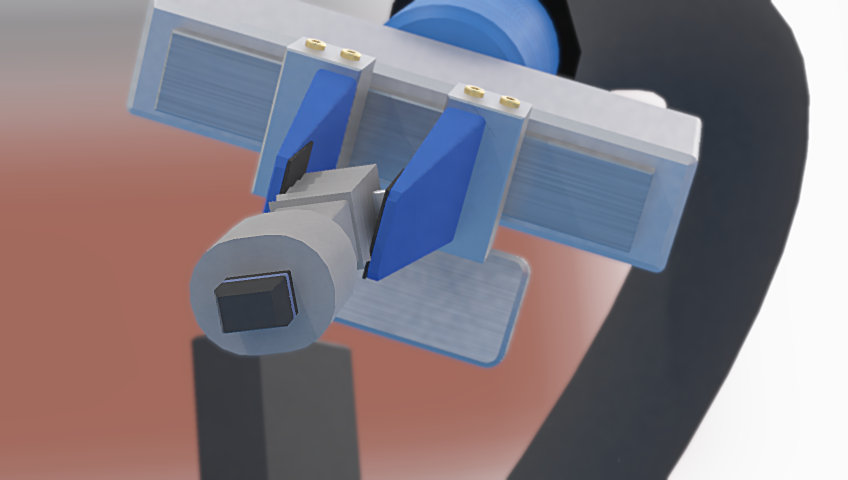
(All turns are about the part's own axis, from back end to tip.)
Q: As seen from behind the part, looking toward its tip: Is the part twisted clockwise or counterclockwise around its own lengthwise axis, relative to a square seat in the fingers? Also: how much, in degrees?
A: 24 degrees clockwise

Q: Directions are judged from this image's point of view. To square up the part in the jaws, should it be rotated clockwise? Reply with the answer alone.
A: yes

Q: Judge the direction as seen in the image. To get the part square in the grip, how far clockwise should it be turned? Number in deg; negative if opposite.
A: 24

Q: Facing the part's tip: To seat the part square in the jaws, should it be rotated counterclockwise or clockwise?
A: clockwise

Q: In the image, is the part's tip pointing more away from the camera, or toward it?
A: toward
